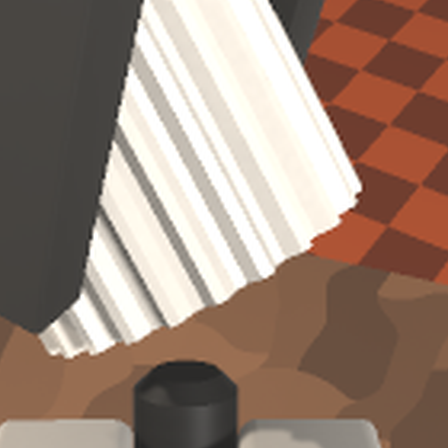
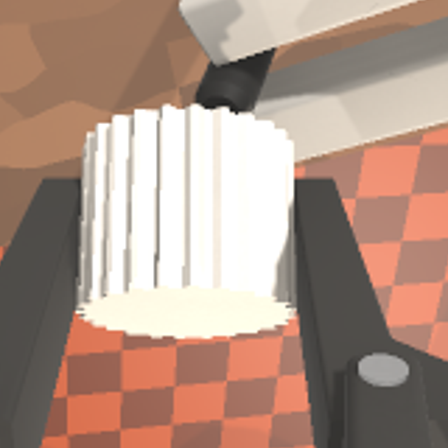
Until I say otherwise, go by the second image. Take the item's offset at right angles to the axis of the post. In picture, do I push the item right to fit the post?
Yes
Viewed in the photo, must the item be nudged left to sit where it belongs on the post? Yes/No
No
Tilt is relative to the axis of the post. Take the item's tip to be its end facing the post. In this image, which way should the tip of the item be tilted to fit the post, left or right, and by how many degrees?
Right, 20 degrees
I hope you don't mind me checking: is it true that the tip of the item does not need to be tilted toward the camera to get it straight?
Yes
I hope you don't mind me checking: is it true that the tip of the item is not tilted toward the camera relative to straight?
No
